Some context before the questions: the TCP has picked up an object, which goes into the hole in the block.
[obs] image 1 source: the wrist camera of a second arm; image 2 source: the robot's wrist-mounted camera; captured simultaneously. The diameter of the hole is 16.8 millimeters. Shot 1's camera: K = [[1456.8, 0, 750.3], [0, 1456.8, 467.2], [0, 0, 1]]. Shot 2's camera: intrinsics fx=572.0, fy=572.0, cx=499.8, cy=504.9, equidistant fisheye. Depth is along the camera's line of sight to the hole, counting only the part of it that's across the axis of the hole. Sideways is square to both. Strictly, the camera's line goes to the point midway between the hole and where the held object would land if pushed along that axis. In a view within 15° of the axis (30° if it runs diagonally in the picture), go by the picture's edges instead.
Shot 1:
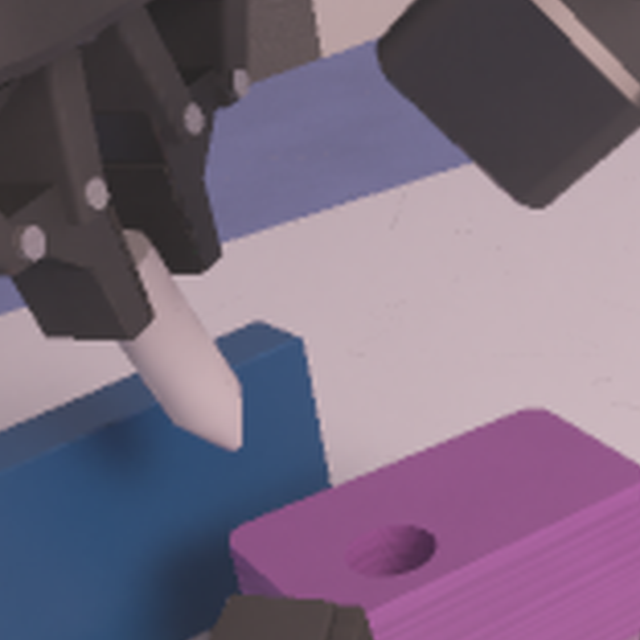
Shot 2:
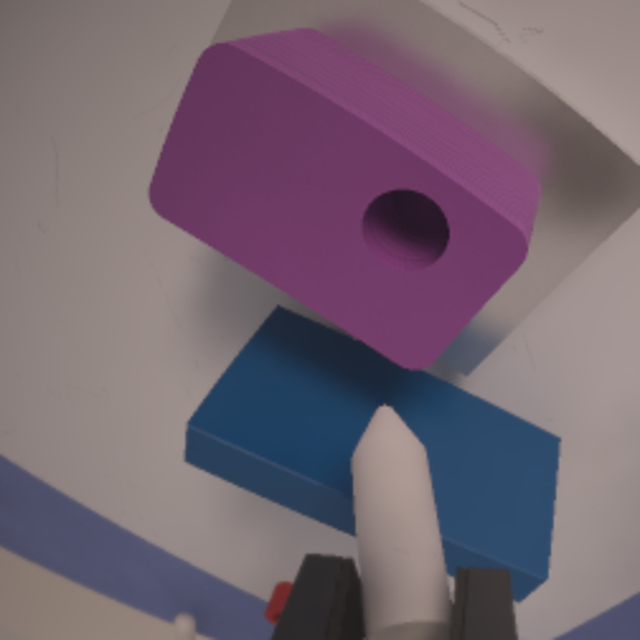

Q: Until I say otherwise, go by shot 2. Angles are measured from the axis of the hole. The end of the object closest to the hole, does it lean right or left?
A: It leans left.
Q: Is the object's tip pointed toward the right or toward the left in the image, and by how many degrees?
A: Toward the left, 20°
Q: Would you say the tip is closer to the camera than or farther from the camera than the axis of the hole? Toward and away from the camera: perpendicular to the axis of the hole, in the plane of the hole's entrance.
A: Farther
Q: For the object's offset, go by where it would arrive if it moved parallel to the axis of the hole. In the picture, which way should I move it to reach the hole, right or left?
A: left
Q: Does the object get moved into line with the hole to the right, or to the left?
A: left
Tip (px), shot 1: (233, 443)
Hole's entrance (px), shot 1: (391, 550)
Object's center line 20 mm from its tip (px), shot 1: (183, 367)
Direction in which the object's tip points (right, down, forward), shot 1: [0.17, 0.64, 0.75]
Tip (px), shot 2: (384, 411)
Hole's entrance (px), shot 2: (404, 231)
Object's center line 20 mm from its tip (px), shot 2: (393, 497)
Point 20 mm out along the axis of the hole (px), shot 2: (370, 277)
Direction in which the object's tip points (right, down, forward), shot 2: [-0.20, -0.80, 0.56]
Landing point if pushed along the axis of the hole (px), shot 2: (410, 352)
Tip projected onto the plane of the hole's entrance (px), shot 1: (254, 533)
